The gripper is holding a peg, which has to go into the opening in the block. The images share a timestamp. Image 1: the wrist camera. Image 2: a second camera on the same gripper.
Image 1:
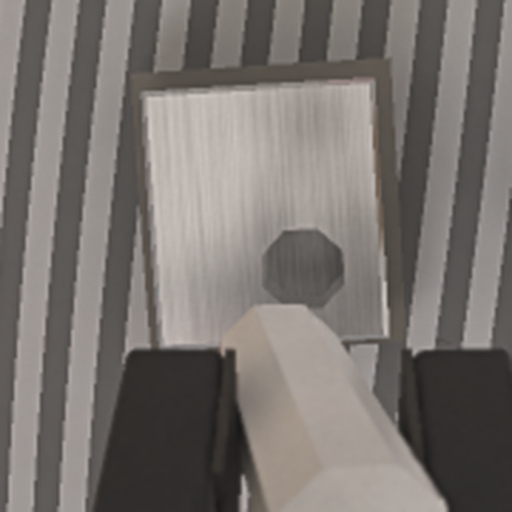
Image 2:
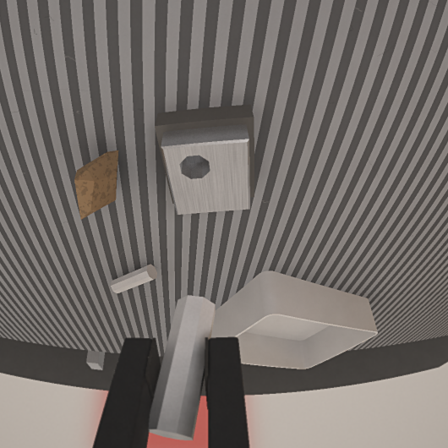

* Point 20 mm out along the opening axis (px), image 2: (194, 192)
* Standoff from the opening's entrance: 81.4 mm
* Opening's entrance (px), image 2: (194, 167)
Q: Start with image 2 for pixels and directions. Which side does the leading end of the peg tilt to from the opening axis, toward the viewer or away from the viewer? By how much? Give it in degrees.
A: 3.9° away
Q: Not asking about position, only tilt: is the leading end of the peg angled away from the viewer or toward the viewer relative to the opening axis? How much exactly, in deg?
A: 3.9° away
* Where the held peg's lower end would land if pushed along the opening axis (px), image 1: (294, 263)
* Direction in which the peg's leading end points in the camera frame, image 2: [0.14, -0.68, 0.72]
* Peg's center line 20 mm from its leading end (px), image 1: (303, 418)
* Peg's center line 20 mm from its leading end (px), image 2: (186, 354)
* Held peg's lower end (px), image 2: (196, 306)
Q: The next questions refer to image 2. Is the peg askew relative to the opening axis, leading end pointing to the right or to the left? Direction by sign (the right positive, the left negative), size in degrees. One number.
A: 9.8
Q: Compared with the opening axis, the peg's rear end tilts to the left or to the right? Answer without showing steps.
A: Left
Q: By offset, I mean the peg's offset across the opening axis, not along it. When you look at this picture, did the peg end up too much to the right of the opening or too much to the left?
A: right
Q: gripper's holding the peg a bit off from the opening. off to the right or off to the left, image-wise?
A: to the right
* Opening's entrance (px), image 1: (303, 269)
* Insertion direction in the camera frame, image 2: [-0.02, -0.74, 0.67]
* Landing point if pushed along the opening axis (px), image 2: (198, 168)
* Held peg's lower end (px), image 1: (278, 359)
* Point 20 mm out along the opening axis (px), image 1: (301, 286)
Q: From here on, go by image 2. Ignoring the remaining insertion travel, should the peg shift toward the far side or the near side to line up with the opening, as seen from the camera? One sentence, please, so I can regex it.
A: It should shift toward the near side.
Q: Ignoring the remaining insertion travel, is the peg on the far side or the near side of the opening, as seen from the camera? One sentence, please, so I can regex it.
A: It is on the far side.
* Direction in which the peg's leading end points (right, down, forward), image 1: [-0.16, -0.10, 0.98]
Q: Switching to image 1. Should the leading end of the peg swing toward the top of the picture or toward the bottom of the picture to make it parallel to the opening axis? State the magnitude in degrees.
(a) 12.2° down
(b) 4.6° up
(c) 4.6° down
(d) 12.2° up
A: c
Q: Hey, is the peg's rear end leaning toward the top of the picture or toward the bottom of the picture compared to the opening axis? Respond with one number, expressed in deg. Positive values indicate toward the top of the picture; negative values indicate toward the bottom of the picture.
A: -4.6
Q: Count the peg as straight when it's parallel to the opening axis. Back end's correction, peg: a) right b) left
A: b
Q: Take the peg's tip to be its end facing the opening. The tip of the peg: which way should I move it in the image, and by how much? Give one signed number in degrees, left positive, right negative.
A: -9.5°
